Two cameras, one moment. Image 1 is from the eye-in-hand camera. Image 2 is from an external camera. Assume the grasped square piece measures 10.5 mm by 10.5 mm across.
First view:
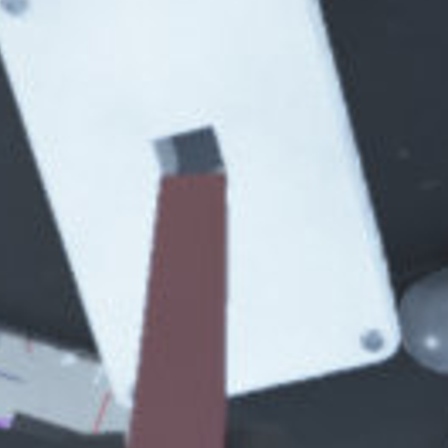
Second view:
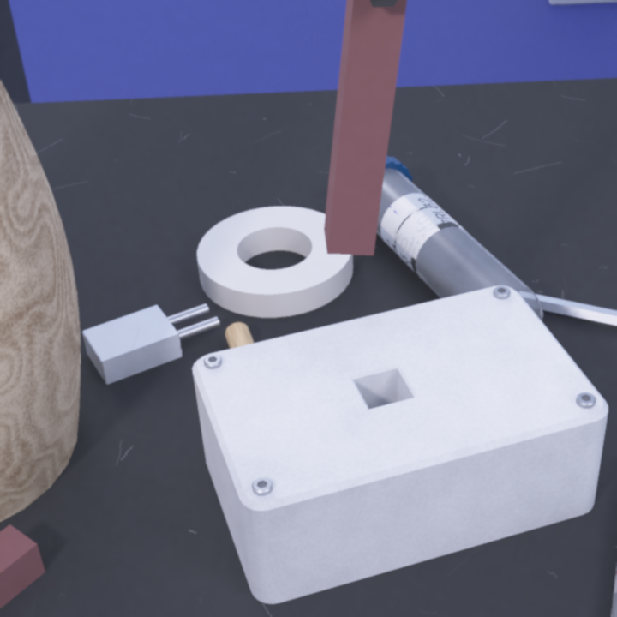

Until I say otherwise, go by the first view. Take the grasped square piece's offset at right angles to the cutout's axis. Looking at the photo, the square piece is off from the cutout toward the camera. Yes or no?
Yes
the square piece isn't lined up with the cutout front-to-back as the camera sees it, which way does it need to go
back, away from the camera
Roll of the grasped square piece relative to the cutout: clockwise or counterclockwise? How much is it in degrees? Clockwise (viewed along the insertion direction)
clockwise, 14°
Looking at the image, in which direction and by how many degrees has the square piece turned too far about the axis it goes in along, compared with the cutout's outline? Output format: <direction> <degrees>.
clockwise 14
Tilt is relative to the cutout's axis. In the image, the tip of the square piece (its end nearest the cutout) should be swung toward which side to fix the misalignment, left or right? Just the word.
right
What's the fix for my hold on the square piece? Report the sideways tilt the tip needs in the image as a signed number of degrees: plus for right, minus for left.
3°
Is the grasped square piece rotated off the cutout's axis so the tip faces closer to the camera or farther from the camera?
closer
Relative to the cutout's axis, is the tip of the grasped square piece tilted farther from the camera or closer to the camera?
closer
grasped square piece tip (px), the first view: [194, 204]
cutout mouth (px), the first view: [191, 163]
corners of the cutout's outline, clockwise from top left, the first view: [151, 141], [213, 125], [230, 184], [169, 199]
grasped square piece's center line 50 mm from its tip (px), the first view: [182, 399]
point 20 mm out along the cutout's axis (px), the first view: [184, 200]
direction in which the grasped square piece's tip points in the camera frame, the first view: [0.01, -0.40, 0.92]
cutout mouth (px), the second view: [383, 386]
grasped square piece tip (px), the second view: [348, 242]
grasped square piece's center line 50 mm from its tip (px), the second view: [372, 31]
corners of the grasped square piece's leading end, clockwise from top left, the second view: [323, 229], [368, 231], [373, 255], [327, 253]
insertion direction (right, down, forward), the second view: [0.05, 0.79, 0.61]
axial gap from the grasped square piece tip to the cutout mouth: 42 mm
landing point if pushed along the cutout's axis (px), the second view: [353, 380]
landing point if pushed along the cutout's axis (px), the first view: [208, 125]
